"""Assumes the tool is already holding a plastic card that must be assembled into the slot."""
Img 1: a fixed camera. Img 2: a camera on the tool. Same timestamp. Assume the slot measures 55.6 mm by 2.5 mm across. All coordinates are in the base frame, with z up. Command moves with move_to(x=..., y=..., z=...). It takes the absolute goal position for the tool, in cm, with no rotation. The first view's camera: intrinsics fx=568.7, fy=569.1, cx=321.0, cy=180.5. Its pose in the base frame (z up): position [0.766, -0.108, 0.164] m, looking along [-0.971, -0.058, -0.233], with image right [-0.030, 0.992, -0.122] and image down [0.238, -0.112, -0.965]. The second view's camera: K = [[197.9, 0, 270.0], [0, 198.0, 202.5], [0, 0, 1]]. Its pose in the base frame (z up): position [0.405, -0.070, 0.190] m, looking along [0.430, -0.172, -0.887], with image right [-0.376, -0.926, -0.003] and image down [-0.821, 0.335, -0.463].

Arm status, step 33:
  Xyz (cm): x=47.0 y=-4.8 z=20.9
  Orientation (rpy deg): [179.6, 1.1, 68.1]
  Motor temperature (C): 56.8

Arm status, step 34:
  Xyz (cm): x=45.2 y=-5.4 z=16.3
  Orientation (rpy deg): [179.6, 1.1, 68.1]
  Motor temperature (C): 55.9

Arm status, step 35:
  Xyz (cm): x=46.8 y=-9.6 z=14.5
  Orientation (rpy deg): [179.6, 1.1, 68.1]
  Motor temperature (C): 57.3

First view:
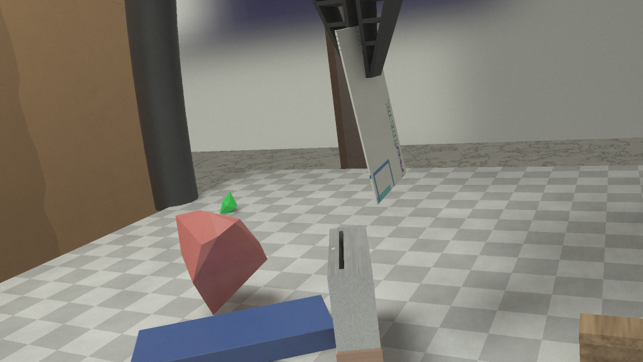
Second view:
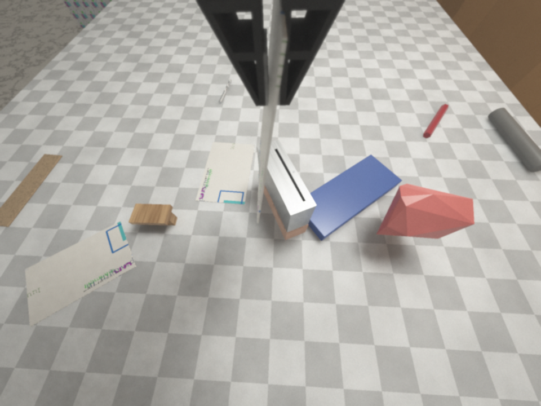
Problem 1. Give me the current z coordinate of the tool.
14.5 cm

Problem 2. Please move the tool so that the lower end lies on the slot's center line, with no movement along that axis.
move_to(x=48.4, y=-12.7, z=14.5)

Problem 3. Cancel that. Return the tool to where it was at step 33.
move_to(x=47.0, y=-4.8, z=20.9)
